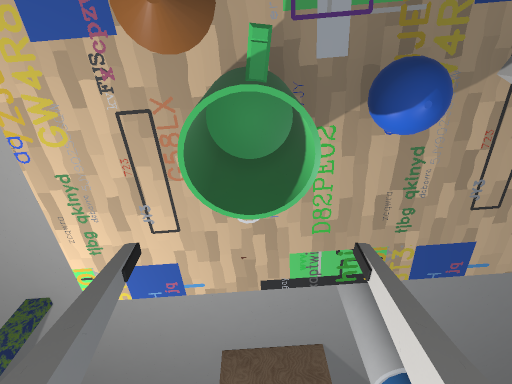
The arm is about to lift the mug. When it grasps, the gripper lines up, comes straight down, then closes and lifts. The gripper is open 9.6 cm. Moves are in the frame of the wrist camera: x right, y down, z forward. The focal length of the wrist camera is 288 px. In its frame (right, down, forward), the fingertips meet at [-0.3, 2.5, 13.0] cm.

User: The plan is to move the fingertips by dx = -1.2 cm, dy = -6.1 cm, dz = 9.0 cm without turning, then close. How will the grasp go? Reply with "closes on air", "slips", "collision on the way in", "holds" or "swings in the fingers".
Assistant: collision on the way in
